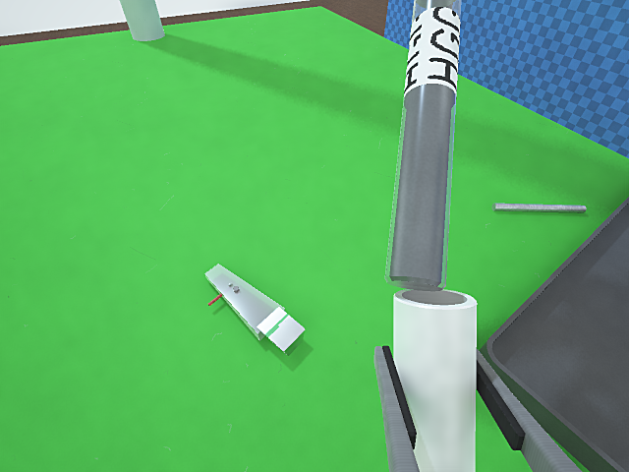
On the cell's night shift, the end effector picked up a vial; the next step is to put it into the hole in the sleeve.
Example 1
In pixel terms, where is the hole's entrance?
(433, 296)

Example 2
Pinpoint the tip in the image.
(414, 286)

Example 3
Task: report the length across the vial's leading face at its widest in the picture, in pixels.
56 px

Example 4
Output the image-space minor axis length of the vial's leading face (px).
8 px

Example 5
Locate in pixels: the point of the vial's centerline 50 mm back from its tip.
(427, 115)

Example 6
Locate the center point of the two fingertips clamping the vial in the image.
(438, 2)

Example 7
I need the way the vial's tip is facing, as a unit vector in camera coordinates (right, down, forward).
[-0.16, 0.95, -0.27]

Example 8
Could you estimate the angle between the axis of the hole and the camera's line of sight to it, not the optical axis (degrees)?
76°

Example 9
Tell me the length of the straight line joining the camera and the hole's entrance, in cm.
8.9 cm

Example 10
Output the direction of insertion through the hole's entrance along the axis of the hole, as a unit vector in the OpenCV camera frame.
[0.01, 1.00, 0.05]

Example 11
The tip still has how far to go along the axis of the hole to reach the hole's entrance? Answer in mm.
2.5 mm

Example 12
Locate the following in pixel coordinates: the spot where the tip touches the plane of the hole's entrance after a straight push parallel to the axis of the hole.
(414, 296)

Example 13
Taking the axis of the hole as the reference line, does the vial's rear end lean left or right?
right

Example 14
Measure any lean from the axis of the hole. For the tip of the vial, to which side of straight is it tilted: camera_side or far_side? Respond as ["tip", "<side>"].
["tip", "camera_side"]
